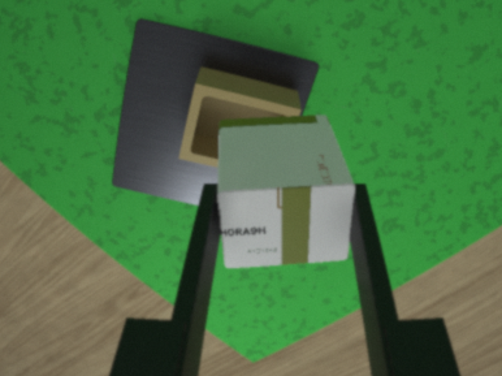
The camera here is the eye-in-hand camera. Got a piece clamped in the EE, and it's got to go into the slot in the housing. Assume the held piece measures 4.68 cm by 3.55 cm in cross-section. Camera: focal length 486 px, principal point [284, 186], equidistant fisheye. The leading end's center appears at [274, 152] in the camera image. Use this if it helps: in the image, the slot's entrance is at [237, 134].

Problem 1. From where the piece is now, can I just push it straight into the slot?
No. Tilt the piece's rear end 3.4° left, pivoting on its leading end. Roll it 16.8° clockwise, as seen from its rear end. Shift the piece 18.1 mm left and 19.9 mm to the far side. Then push it straight in.
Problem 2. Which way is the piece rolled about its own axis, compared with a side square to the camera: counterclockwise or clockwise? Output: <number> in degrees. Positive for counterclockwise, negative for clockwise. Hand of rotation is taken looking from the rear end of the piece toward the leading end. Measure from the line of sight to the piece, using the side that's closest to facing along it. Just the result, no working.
-7.7
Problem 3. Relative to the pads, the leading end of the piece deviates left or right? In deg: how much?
left, 6.0°
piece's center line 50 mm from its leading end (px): [286, 222]
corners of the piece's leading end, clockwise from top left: [220, 120], [326, 115], [323, 181], [225, 187]
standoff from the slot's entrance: 54.8 mm
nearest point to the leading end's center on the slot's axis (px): [233, 188]
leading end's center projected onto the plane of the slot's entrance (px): [271, 102]
